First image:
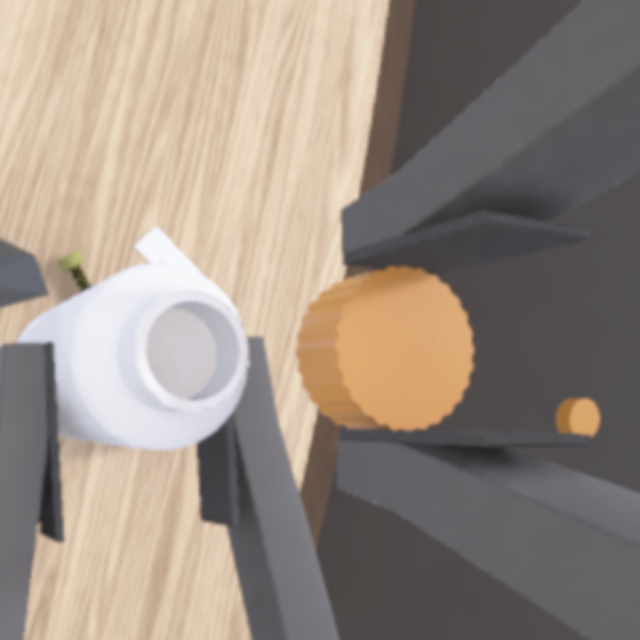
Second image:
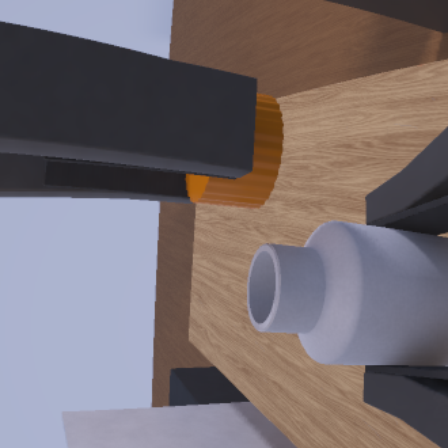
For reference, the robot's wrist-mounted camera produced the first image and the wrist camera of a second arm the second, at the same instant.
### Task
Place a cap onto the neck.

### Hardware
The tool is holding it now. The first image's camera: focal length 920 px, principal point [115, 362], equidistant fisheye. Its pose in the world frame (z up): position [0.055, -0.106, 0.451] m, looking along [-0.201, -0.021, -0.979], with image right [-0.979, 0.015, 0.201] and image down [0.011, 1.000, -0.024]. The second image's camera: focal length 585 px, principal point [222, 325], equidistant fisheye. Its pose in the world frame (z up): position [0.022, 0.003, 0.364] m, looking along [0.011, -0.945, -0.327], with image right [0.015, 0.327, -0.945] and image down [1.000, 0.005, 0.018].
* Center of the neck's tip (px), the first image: [193, 350]
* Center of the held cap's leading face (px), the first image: [363, 353]
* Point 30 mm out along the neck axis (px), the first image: [276, 335]
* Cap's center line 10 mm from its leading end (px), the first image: [395, 349]
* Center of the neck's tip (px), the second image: [261, 287]
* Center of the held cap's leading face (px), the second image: [260, 152]
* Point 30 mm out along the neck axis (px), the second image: [119, 277]
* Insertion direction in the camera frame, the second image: [0.95, 0.04, 0.30]
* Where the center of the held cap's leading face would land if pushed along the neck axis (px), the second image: [267, 153]
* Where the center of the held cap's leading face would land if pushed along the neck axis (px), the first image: [358, 354]

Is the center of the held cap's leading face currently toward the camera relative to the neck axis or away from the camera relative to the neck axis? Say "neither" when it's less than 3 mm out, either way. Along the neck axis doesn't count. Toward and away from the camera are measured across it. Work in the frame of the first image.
Away

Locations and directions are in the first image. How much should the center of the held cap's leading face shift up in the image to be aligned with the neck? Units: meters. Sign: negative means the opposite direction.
0.004

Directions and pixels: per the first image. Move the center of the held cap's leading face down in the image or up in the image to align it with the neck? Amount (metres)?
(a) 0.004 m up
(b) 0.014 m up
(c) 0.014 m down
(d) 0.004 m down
a

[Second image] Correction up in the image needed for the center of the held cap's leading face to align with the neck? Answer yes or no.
No
